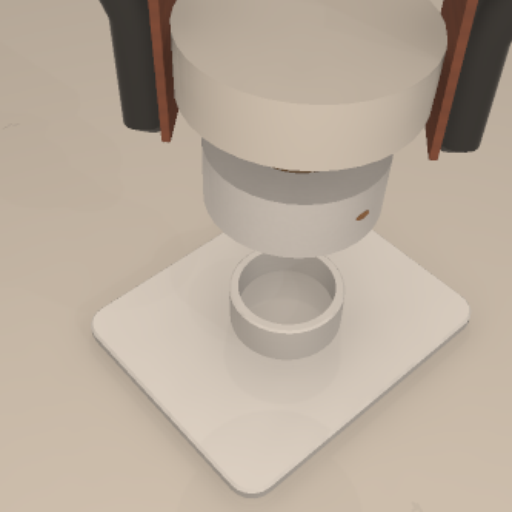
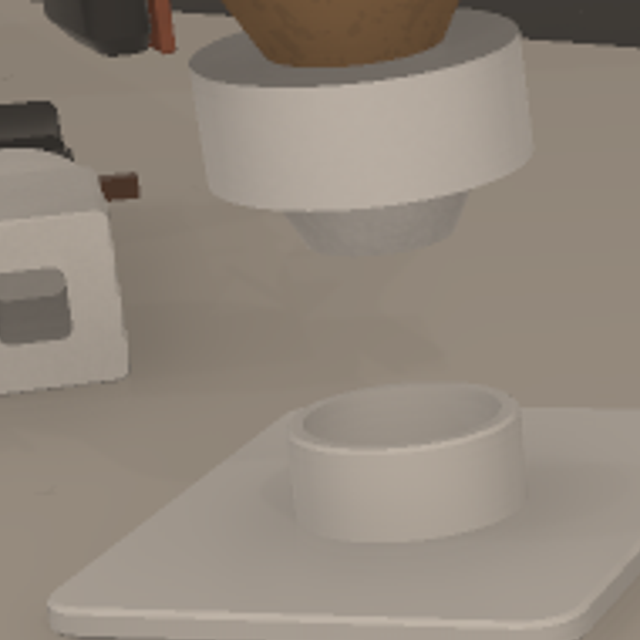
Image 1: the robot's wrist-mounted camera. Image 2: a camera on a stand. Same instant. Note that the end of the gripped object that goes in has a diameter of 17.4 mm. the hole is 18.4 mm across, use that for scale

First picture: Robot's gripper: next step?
It's lined up and straight, so guide it straight in.
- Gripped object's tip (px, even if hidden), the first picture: (290, 220)
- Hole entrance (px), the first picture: (287, 285)
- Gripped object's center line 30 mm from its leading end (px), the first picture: (304, 65)
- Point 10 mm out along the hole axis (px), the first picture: (288, 249)
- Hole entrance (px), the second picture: (402, 414)
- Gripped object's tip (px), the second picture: (381, 234)
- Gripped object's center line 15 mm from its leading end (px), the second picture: (358, 71)
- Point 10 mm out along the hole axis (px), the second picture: (389, 309)
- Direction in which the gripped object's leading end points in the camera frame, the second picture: [0.07, 0.90, 0.43]
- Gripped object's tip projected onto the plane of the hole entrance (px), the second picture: (402, 414)
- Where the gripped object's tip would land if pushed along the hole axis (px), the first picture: (286, 285)
